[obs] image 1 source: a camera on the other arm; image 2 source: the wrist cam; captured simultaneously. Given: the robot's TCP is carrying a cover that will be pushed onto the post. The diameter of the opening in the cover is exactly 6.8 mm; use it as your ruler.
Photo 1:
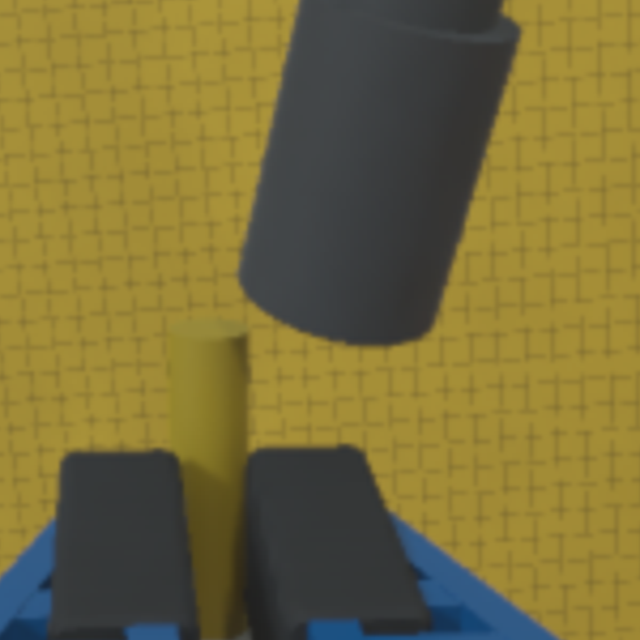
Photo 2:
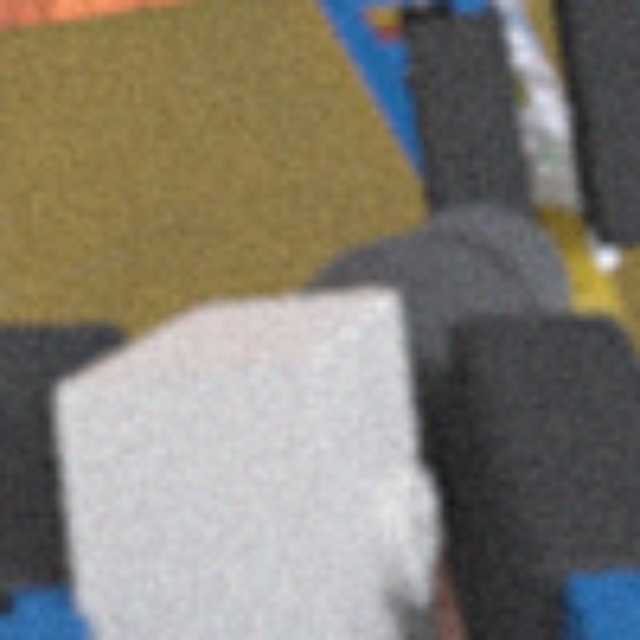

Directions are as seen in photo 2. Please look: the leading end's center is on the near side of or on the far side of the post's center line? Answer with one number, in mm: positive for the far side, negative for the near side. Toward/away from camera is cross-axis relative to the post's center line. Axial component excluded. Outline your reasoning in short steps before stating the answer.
Photo 2: leading end at (479, 295), post at (590, 333)
Photo 1: leading end at (335, 297), post at (209, 328)
Let g be the gap along the axis, d the offset away from photo 2's camera, and s the offset to the right in photo 2
s ≈ -7.6 mm
In photo 2 it looks -5.7 mm out along the axis: 0.4 g + 0.91 d + 0.05 s = -5.7
In photo 1 it looks 2.3 mm out along the axis: 0.97 g + 0.24 d - 0.06 s = 2.3
Solving: g = 3.8 mm, d = -7.5 mm
Final answer: -7.5

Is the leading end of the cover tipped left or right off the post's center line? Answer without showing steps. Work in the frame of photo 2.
right

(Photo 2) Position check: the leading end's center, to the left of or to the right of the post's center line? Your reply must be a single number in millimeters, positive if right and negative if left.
-7.6

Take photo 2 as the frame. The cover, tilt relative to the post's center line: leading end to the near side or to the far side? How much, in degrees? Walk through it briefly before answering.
Leading end at (479, 295)
50 mm back along its center line: (372, 421)
If it were straight, that would be at (562, 628)
The difference has a component of 230.5 px to the near side
At about 16.74 px/mm, that's 230.5 / 16.74 = 13.8 mm
Its rear end leans asin(13.8 / 50) = 16° that way, so its leading end points to the far side
Final answer: 16° to the far side
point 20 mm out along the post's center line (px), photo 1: (209, 68)
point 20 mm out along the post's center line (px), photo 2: (630, 440)
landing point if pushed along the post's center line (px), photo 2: (475, 278)
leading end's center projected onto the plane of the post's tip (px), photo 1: (334, 346)

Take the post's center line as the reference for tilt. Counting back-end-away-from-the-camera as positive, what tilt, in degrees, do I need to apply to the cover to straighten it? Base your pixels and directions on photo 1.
13 degrees

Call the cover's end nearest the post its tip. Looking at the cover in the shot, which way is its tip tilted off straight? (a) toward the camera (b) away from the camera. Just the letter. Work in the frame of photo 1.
b
